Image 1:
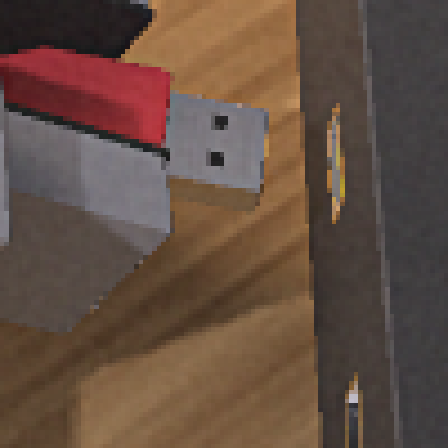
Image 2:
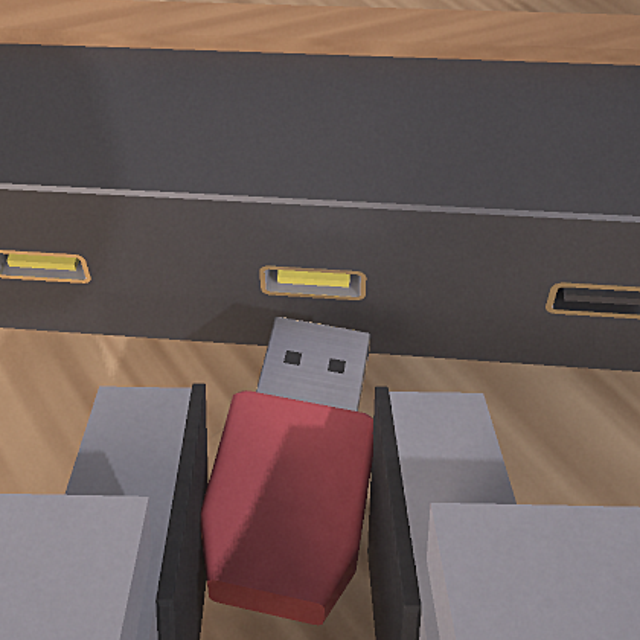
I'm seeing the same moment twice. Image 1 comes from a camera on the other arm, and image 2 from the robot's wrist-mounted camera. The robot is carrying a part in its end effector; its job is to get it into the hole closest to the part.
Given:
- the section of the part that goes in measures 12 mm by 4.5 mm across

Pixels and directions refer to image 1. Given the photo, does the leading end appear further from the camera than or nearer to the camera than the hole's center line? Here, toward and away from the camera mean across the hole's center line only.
nearer
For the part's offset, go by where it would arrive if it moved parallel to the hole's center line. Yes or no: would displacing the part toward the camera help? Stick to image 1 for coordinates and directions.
No
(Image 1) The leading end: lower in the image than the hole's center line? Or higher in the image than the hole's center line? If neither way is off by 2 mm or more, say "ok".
ok
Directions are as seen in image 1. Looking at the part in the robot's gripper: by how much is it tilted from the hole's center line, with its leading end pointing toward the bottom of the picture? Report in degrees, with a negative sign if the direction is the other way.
+7.0
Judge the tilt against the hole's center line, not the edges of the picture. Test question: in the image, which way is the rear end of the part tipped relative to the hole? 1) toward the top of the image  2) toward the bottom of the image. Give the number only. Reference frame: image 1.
1
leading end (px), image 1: (262, 161)
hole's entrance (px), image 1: (335, 164)
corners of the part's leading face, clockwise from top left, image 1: (270, 108), (262, 191), (253, 214), (261, 131)
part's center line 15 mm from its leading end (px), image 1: (134, 137)
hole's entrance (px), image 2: (312, 283)
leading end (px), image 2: (322, 334)
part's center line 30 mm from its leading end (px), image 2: (271, 572)
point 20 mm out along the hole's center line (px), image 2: (300, 421)
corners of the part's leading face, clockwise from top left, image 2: (275, 314), (371, 332), (368, 353), (275, 336)
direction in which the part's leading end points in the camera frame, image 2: [0.22, -0.66, 0.72]
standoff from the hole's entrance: 9.1 mm
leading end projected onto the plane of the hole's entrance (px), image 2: (326, 274)
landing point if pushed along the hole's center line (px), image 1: (340, 165)
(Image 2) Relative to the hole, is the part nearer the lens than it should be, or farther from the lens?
Nearer
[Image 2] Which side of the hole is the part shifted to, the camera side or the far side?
The camera side, 2.3 mm.
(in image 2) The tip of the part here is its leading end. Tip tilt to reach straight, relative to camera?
3.3° toward the camera.
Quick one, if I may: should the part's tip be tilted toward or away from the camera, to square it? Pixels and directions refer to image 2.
Toward
